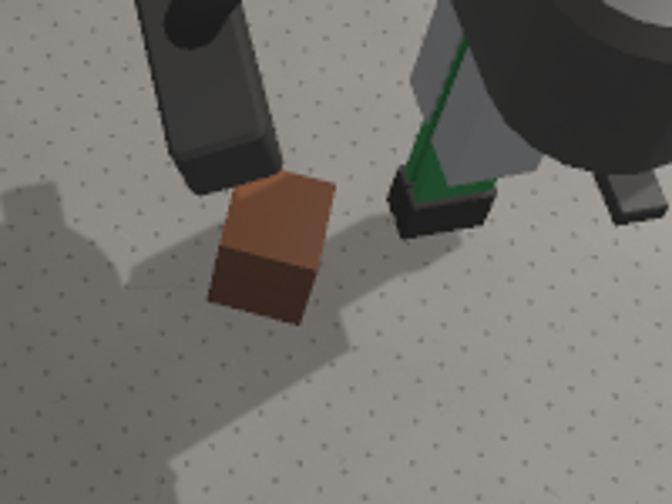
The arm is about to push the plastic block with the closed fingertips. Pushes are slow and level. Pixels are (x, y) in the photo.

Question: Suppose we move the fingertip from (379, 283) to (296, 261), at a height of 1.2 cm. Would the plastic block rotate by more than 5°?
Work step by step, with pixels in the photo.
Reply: In the photo, it goes mostly left.
The center of mass is at (270, 243). Projected to the push's height, it's at (267, 252).
The push's line passes through the center of mass.
Pushing left, through the center of mass, slides it with almost no turn.
Answer: No
